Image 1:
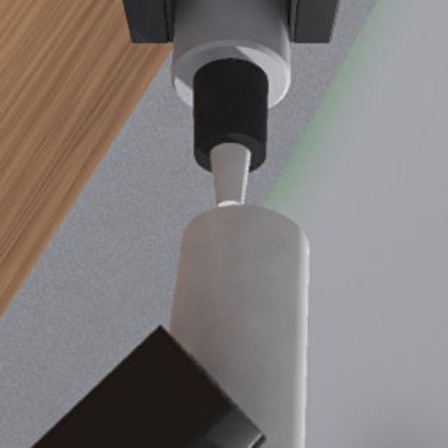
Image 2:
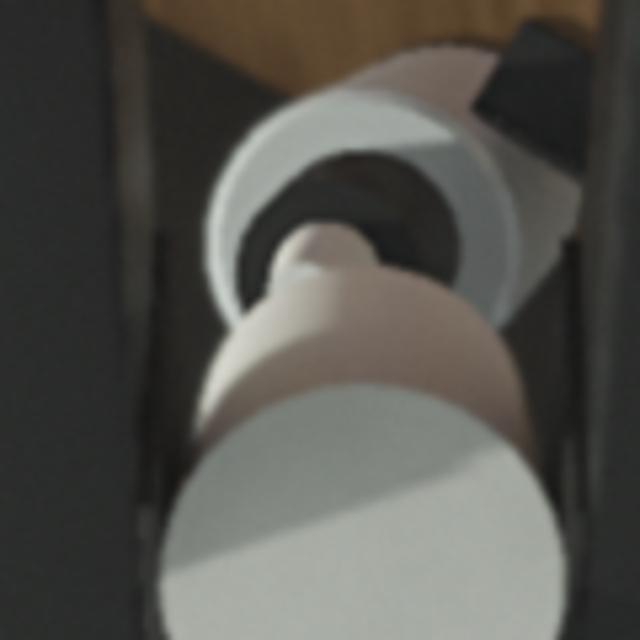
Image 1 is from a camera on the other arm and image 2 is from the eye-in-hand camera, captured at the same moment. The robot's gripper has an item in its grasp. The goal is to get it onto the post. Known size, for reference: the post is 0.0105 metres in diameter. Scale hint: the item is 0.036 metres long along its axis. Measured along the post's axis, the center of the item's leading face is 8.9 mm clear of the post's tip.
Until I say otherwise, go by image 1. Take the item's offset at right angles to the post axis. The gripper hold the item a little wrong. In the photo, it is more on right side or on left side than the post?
Right side

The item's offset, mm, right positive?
1.8 mm

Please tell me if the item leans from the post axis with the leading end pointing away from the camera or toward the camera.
away

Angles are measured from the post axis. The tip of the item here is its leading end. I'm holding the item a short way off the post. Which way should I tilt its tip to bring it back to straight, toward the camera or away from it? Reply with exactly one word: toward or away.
toward

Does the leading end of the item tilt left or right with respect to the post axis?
right

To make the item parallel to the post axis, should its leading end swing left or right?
left

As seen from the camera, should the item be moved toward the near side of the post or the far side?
far
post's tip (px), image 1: x=229, y=207
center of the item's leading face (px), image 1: x=245, y=244
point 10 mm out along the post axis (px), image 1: x=229, y=280
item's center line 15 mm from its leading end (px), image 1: x=235, y=361
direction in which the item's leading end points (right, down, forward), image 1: [0.08, -0.63, 0.77]
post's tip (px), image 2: x=301, y=295
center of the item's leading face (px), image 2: x=364, y=425
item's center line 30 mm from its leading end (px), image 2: x=362, y=550
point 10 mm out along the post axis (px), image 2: x=266, y=323
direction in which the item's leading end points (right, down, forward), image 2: [0.01, -0.21, 0.98]
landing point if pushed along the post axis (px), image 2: x=391, y=396
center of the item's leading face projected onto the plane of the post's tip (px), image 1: x=244, y=179
